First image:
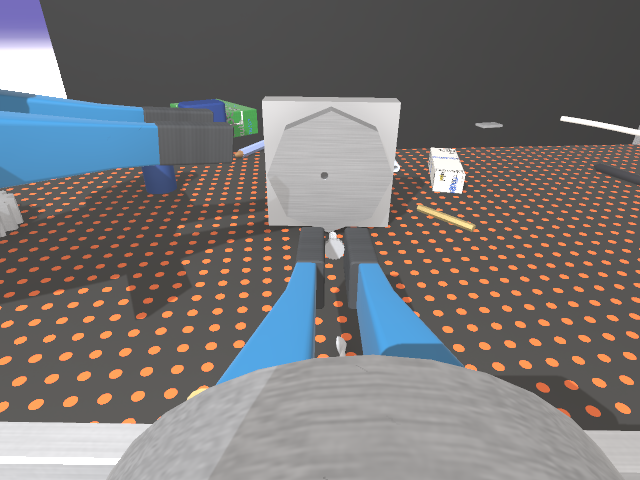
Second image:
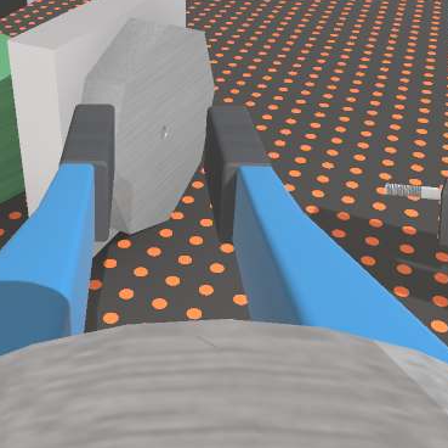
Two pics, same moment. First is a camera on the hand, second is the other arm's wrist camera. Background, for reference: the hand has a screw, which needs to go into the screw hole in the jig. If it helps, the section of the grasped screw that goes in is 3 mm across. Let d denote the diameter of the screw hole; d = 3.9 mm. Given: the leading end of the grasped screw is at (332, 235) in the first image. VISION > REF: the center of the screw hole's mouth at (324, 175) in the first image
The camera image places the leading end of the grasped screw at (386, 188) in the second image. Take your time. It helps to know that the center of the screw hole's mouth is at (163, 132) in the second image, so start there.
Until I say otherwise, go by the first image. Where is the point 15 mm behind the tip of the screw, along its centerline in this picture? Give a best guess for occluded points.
(334, 248)
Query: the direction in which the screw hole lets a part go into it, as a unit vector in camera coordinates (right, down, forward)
[0.01, -0.48, 0.88]
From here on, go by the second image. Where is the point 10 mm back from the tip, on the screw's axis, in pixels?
(428, 192)
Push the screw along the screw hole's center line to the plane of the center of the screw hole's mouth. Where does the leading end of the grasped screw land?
(168, 132)
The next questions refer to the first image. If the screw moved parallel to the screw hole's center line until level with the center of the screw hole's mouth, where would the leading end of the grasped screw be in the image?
(330, 178)
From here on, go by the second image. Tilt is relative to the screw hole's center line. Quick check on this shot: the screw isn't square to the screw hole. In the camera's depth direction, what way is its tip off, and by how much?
Away from the camera, 5°
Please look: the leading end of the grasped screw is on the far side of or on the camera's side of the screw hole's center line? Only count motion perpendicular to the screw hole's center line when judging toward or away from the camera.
far side
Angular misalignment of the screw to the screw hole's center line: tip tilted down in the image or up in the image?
down
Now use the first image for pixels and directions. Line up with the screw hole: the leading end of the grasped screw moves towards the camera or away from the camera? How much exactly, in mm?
towards, 2 mm
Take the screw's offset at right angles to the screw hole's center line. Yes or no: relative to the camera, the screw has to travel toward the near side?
Yes
